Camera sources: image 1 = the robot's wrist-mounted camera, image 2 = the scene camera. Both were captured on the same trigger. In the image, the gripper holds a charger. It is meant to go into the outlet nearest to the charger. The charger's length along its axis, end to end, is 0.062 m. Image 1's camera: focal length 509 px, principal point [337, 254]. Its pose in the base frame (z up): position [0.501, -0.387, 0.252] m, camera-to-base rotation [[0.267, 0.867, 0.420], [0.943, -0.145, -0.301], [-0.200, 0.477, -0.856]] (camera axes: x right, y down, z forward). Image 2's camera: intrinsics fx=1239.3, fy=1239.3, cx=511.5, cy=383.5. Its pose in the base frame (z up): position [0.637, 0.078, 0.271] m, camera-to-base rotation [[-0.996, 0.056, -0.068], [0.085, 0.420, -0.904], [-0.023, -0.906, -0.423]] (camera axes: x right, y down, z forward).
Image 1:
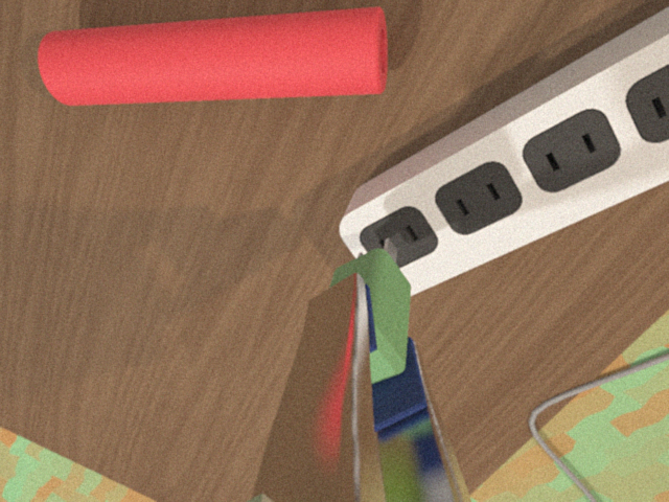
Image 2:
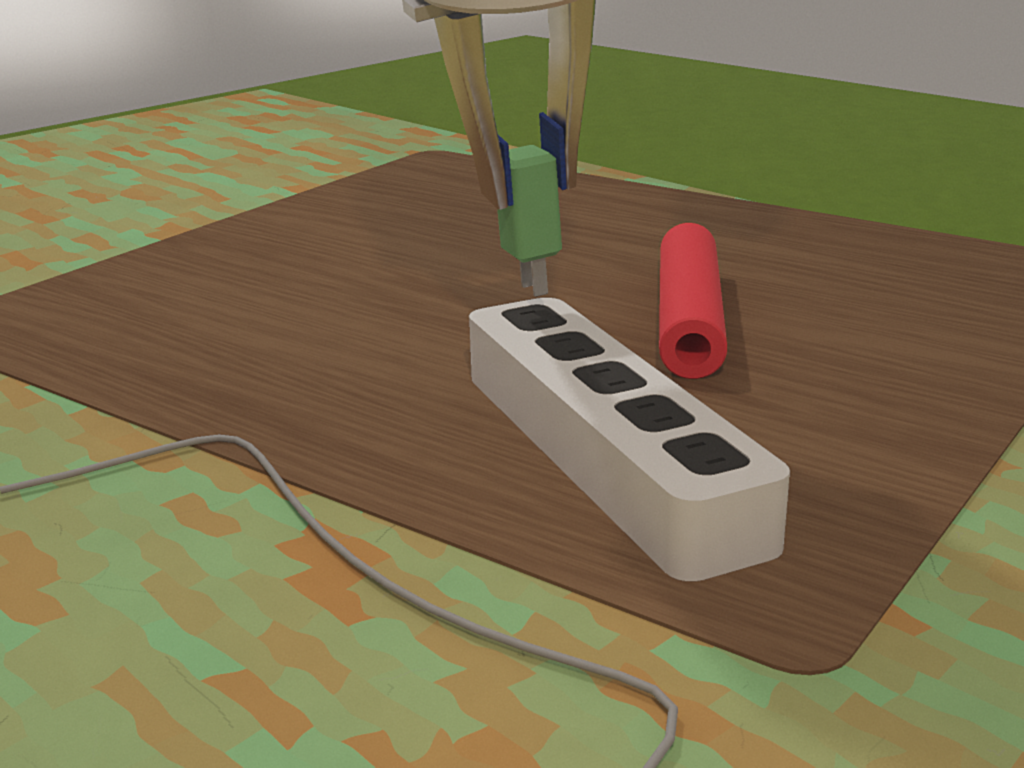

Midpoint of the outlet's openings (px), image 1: [398, 240]
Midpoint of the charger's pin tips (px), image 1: [377, 251]
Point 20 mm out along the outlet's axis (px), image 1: [393, 264]
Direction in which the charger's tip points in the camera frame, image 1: [0.17, -0.53, 0.83]
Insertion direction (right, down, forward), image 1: [0.20, -0.48, 0.86]
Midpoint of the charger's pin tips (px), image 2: [534, 290]
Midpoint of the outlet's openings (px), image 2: [533, 317]
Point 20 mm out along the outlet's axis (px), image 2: [533, 274]
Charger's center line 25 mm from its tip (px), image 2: [530, 236]
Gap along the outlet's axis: 9.9 mm
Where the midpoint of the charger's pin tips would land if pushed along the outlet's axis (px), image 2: [535, 311]
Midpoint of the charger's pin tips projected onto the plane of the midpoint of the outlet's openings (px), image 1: [381, 239]
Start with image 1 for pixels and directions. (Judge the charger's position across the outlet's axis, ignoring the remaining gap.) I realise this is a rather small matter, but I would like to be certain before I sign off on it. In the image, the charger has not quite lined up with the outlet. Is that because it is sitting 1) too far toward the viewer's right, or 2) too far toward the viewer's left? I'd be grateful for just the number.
2
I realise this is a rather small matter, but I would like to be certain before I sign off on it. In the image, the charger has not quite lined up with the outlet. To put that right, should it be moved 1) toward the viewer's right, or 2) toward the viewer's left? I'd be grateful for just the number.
1
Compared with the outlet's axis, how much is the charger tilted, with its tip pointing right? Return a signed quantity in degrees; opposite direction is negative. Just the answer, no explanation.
-2.5
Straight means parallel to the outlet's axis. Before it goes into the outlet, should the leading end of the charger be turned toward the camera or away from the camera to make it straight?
away
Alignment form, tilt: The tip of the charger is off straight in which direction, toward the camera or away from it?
The tip is off straight by 2.8° toward the camera.
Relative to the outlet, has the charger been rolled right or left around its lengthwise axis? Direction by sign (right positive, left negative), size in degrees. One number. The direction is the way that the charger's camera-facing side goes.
0.0
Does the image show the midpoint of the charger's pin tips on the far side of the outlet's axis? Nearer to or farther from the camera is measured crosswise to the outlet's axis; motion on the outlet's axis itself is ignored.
Yes
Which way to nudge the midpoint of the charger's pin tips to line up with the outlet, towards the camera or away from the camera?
Towards
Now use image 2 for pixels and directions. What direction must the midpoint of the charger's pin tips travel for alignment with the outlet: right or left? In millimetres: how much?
0.6 mm left
